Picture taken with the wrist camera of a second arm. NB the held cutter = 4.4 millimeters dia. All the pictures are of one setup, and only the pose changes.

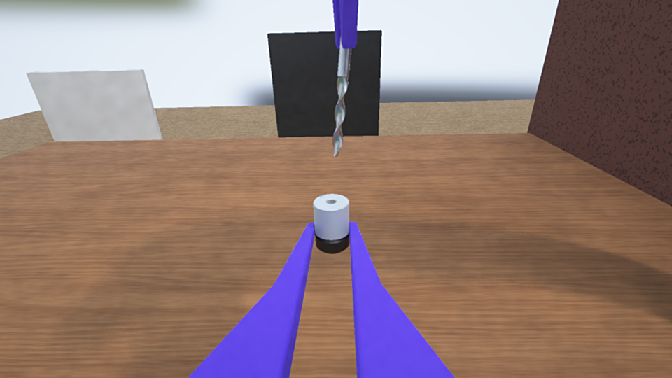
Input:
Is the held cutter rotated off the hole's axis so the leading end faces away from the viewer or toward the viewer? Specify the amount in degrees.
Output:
Toward, 7 degrees
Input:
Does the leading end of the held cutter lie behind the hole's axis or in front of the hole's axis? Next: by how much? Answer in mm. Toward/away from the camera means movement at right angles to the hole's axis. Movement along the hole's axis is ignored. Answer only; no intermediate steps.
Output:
Behind, 0.8 mm
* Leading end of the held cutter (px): [336, 155]

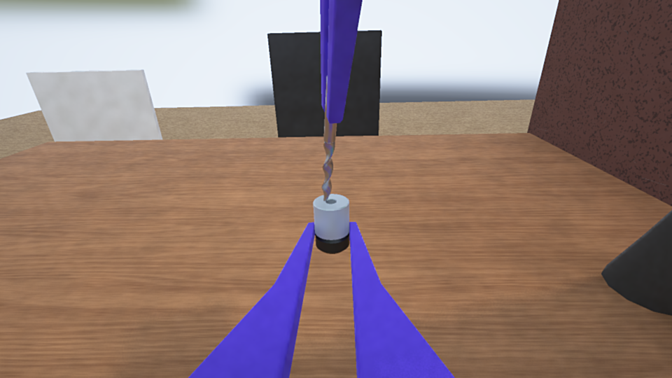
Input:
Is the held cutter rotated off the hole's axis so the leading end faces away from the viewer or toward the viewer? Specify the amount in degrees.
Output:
Away, 20 degrees
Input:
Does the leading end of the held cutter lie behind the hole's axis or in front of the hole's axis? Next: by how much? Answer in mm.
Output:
In front, 0.4 mm
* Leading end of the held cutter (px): [325, 198]

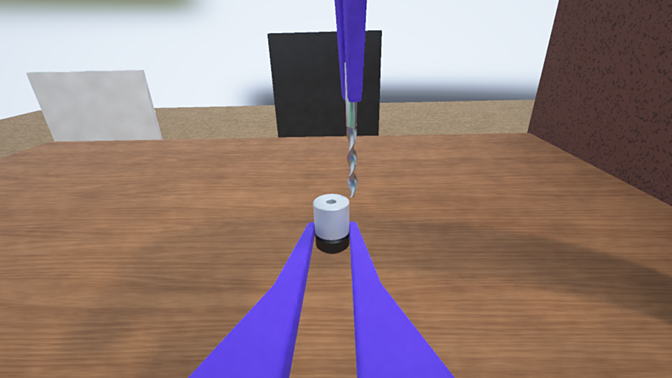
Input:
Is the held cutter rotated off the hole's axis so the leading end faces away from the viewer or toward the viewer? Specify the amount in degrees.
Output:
Toward, 2 degrees
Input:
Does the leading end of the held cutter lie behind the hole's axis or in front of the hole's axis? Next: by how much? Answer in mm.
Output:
Behind, 2.7 mm
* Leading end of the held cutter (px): [352, 195]

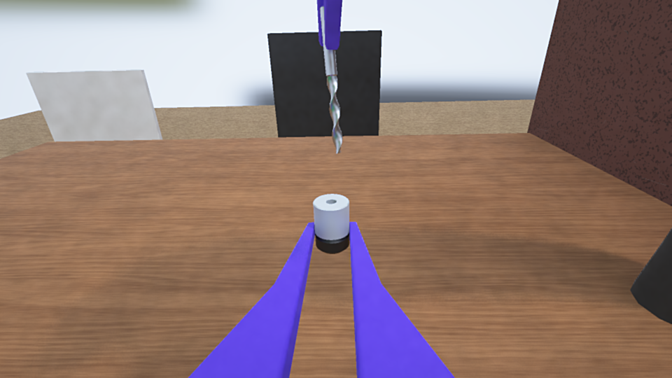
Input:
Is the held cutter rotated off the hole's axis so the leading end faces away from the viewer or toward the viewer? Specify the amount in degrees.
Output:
Toward, 10 degrees
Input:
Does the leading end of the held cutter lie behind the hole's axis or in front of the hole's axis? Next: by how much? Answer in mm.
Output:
Behind, 3.0 mm
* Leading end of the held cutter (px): [338, 152]

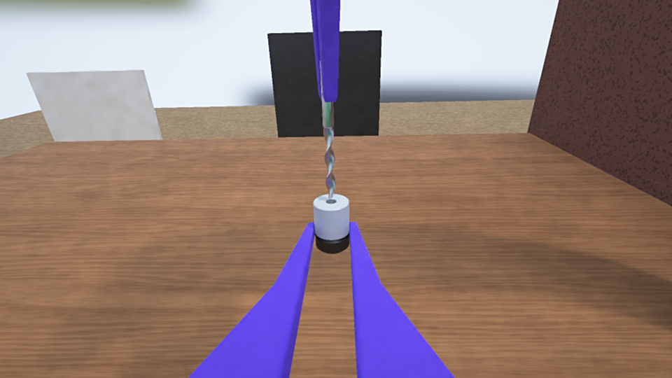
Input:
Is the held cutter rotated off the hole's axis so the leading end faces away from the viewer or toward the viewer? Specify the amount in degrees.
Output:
0 degrees
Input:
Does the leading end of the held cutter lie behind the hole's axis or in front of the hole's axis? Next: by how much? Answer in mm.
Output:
In front, 0.1 mm
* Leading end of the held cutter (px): [330, 196]

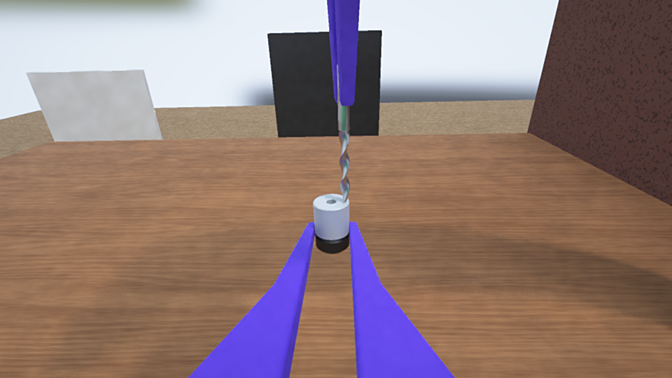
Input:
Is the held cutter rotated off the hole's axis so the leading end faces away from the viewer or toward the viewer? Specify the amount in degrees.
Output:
0 degrees
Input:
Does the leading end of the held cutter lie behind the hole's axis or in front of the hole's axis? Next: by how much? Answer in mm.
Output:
In front, 0.8 mm
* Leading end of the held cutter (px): [345, 199]

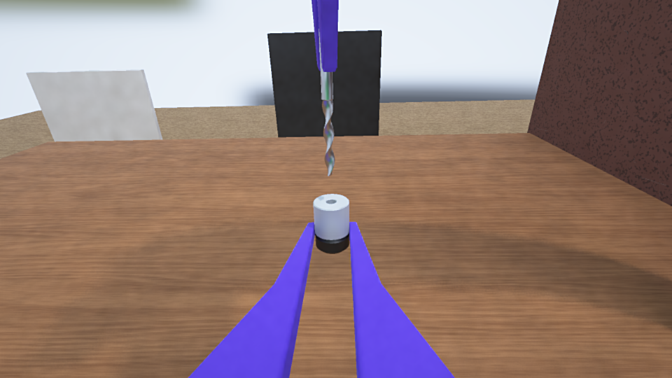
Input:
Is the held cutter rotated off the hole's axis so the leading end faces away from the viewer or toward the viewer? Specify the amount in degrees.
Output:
0 degrees
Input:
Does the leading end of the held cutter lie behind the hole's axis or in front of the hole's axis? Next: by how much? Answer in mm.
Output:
0.0 mm
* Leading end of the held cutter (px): [330, 174]

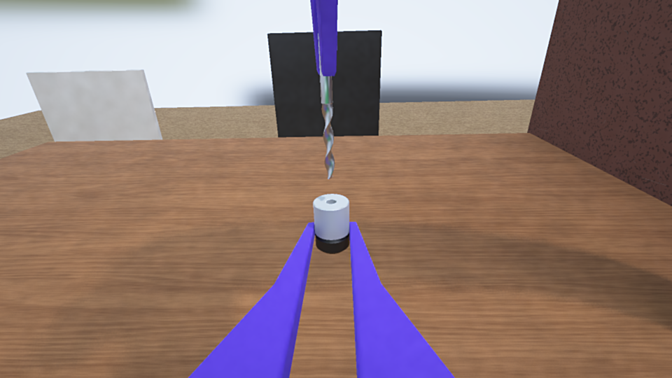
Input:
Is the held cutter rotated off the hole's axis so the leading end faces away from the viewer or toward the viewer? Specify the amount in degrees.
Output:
0 degrees
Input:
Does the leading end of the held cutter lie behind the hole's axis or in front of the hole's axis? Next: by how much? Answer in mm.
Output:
0.0 mm
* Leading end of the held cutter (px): [330, 177]
